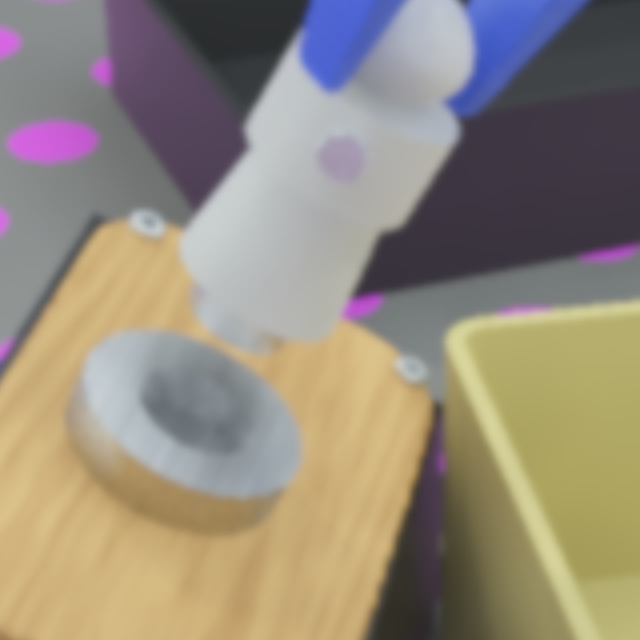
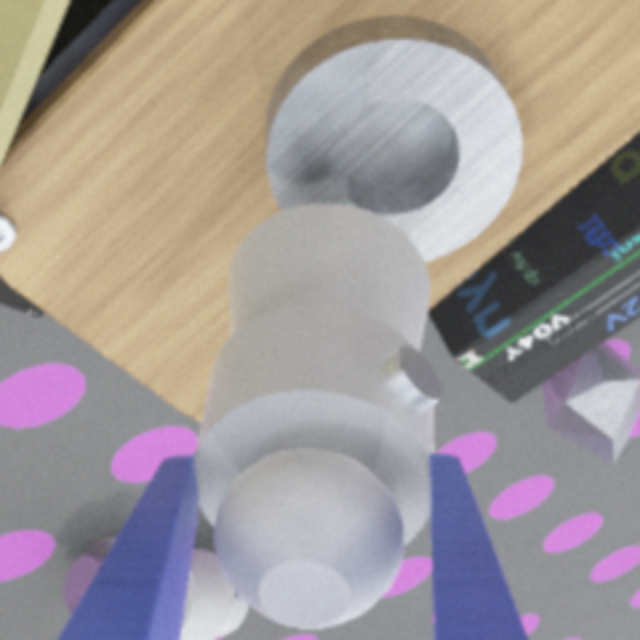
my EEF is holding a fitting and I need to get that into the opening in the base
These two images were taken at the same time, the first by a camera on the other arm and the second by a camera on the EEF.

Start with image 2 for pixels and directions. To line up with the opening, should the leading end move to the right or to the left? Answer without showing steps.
Right
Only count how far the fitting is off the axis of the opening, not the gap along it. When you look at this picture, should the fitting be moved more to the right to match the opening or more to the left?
right
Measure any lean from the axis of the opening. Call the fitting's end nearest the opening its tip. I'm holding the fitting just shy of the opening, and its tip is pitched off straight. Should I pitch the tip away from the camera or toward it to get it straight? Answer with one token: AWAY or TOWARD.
AWAY
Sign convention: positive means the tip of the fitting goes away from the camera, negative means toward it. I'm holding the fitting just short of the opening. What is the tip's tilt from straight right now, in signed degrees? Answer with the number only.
-2
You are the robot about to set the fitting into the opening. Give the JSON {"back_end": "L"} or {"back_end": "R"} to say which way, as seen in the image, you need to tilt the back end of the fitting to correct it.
{"back_end": "R"}
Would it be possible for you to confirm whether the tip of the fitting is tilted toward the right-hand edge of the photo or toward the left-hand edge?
It is tilted toward the right-hand edge.
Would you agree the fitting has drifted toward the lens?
No
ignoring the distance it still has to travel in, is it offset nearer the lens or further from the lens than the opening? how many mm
further from the lens, 7.3 mm
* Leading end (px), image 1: (235, 321)
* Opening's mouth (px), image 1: (195, 410)
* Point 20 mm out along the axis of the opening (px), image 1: (263, 289)
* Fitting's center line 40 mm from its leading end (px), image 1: (398, 54)
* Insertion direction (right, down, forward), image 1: [-0.46, 0.64, 0.61]
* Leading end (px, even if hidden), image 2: (331, 256)
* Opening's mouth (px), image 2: (394, 157)
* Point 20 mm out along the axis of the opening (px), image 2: (416, 249)
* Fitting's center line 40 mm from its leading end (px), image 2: (310, 521)
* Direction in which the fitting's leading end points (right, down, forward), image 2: [0.08, -0.48, 0.87]
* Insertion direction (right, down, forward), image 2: [-0.03, -0.43, 0.90]
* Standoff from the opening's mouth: 6.7 mm
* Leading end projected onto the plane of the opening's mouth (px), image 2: (326, 226)
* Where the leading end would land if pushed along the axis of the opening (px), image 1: (214, 360)
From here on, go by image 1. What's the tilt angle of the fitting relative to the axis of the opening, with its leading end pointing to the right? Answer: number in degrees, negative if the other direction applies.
-2
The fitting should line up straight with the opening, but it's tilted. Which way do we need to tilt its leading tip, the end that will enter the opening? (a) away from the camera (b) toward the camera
a
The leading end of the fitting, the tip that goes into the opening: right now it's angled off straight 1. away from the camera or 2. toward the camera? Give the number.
2
